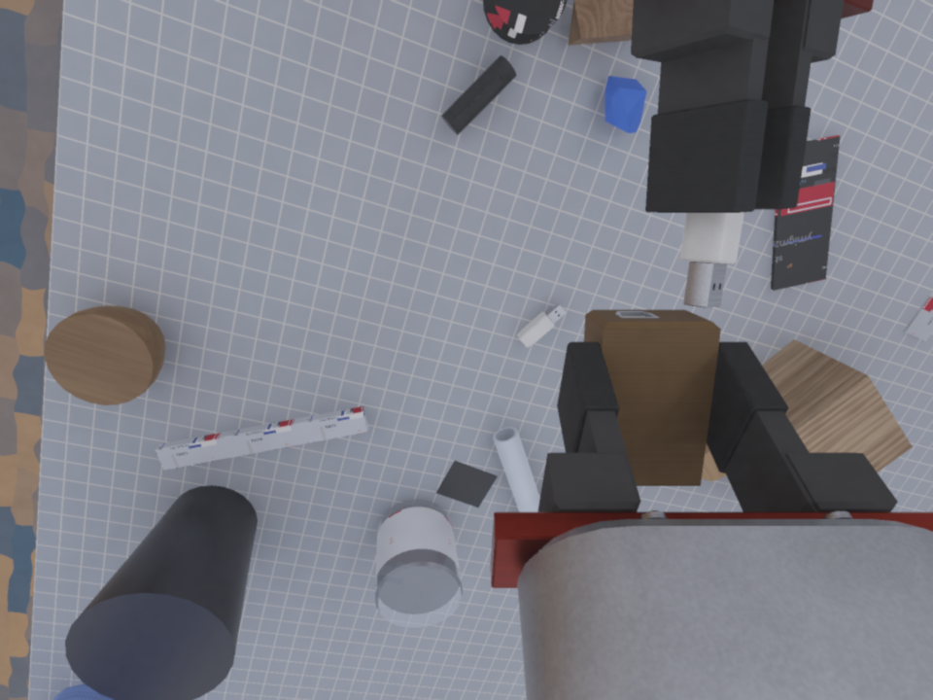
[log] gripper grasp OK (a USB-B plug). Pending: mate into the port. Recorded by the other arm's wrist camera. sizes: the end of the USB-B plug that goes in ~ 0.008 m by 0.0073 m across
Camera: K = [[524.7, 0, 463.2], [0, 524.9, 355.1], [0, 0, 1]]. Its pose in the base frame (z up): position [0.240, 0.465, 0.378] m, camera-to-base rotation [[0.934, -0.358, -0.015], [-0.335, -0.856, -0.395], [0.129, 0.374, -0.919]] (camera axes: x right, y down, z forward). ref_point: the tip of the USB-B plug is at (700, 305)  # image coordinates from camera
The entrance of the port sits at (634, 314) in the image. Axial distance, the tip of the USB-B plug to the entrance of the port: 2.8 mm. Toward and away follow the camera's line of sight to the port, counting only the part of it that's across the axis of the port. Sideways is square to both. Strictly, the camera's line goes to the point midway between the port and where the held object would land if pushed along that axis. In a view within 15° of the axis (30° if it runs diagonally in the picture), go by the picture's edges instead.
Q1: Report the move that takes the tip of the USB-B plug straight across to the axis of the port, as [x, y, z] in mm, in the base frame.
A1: [-16.2, 5.6, -4.1]
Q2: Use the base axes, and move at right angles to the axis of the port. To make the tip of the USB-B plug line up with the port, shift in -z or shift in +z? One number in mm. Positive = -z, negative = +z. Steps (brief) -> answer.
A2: Move right ≈ -17.0 mm, along [0.84, -0.25, 0.48]
Move away from the camera ≈ -4.6 mm, along [0.41, -0.27, -0.87]
z: -17.0 × 0.48 + -4.6 × -0.87 = -4.2 mm
Answer: 4.2
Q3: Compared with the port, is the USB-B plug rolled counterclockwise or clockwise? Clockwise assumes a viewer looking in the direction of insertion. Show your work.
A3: Across its tip, its midline runs from (688, 304) to (713, 307)
Matched to the port, that would run from (695, 304) to (706, 307)
So it's rolled about 40° counterclockwise
Answer: Counterclockwise
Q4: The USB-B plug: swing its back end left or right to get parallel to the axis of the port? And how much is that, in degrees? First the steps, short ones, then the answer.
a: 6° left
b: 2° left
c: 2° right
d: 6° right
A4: Tip at (700, 305)
20 mm back along its center line: (711, 232)
If it were straight, that would be at (709, 232)
The difference has a component of 2.7 px right
At about 4.07 px/mm, that's 2.7 / 4.07 = 0.7 mm
Its back end leans asin(0.7 / 20) = 2° that way, so its tip points left
Answer: b
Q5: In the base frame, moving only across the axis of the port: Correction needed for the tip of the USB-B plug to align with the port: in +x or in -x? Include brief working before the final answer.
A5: Move right ≈ -17.0 mm, along [0.84, -0.25, 0.48]
Move away from the camera ≈ -4.6 mm, along [0.41, -0.27, -0.87]
x: -17.0 × 0.84 + -4.6 × 0.41 = -16.2 mm
Answer: -x
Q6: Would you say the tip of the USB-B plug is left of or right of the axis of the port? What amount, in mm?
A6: 17.0 mm right
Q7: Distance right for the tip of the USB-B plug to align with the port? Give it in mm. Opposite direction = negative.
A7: -17.0
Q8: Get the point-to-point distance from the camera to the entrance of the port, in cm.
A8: 15.7 cm
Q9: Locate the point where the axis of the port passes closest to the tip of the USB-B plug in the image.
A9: (635, 304)
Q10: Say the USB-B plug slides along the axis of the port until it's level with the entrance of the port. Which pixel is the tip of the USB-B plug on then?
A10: (699, 315)
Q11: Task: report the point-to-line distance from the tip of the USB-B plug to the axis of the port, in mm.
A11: 17.6
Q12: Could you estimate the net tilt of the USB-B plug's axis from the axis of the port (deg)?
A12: 4
